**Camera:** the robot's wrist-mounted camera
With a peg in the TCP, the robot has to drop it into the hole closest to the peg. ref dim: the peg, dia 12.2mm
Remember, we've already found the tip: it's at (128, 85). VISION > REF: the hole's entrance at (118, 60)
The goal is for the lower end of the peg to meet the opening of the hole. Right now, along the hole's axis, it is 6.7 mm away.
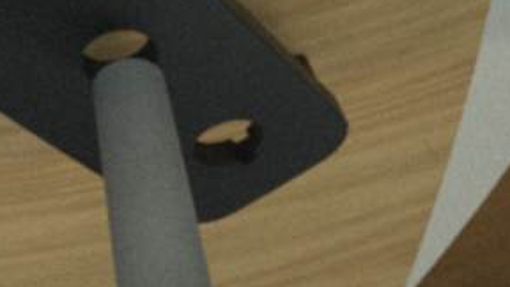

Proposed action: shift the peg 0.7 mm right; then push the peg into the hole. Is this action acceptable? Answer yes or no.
No. That move goes the wrong way. Tilt the peg's rear end 5° away from the camera, pivoting on its tip. Shift the peg 0.7 mm left. Then guide it straight in.
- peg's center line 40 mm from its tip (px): (162, 280)
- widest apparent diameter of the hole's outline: 77 px
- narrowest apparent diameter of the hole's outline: 52 px
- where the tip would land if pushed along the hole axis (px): (122, 58)
